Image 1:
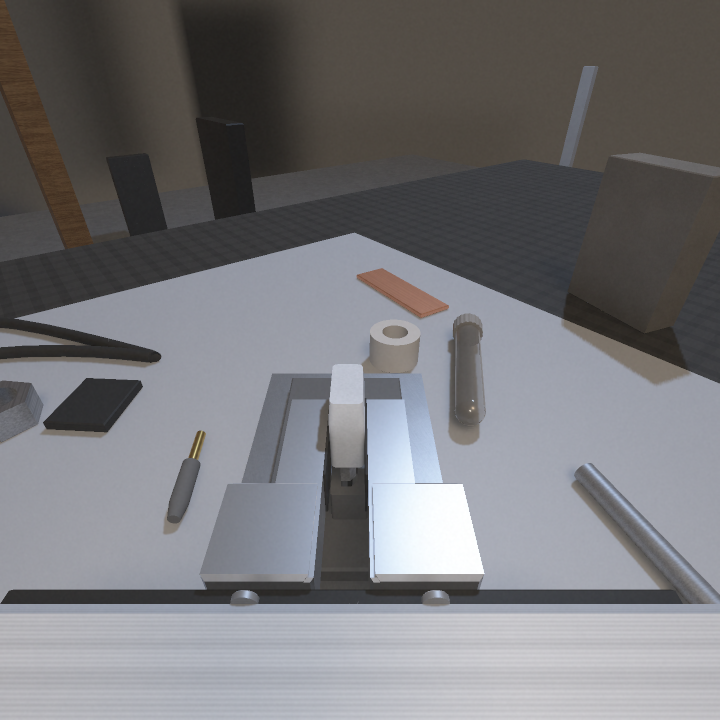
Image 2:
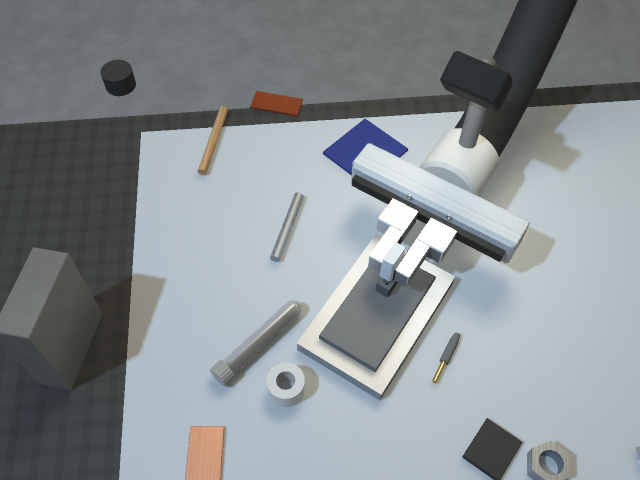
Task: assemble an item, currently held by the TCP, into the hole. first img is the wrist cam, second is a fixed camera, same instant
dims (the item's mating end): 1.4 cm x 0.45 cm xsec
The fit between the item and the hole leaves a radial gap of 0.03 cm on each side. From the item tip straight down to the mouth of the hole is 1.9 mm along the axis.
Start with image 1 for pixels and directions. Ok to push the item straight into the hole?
Yes. It's lined up and straight, so guide it straight in.
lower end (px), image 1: [348, 464]
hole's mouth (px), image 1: [349, 468]
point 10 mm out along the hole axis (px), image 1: [349, 445]
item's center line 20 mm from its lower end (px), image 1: [347, 416]
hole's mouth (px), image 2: [389, 276]
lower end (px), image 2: [389, 275]
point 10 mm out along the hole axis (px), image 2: [390, 270]
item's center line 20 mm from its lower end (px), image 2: [392, 261]
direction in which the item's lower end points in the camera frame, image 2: [-0.01, 0.54, 0.84]
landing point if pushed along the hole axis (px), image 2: [389, 276]
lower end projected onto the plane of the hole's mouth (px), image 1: [349, 468]
